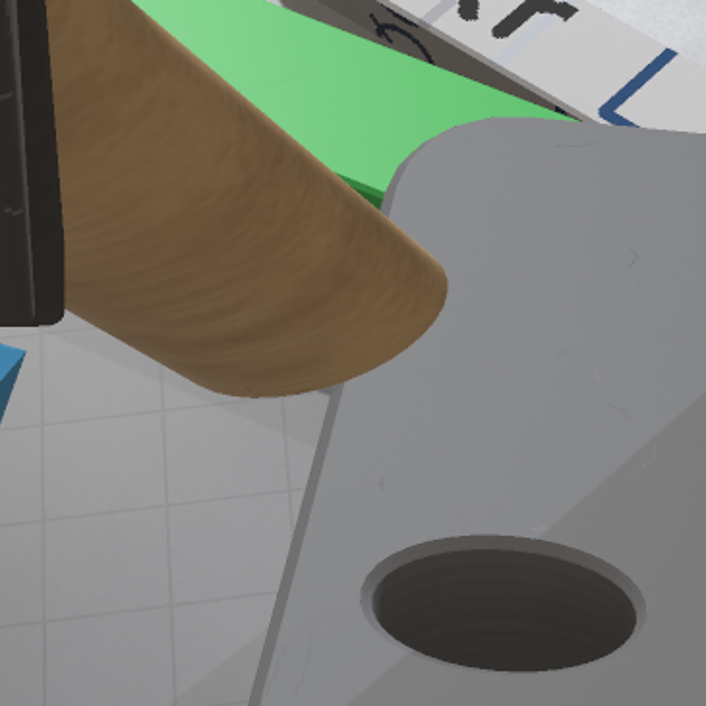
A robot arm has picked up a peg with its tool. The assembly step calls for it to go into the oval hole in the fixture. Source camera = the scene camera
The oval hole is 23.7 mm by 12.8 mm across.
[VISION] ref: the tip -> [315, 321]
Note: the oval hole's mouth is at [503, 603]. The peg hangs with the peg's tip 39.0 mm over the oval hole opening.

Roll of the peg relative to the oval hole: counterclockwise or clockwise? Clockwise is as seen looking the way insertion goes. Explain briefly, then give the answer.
Across its tip, its midline runs from [194, 355] to [438, 286]
Matched to the oval hole, that would run from [193, 321] to [439, 321]
So it's rolled about 16° counterclockwise
=> Counterclockwise
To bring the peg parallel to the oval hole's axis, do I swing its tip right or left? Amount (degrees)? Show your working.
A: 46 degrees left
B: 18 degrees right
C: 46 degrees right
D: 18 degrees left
Tip at [315, 321]
30 mm back along its center line: [130, 193]
If it were straight, that would be at [256, 28]
The difference has a component of 148.3 px left
At about 15.59 px/mm, that's 148.3 / 15.59 = 9.5 mm
Its top leans asin(9.5 / 30) = 18° that way, so its tip points right
=> D
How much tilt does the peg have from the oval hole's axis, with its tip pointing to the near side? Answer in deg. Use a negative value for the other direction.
-20
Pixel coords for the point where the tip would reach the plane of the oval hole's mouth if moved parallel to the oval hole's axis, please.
[372, 606]
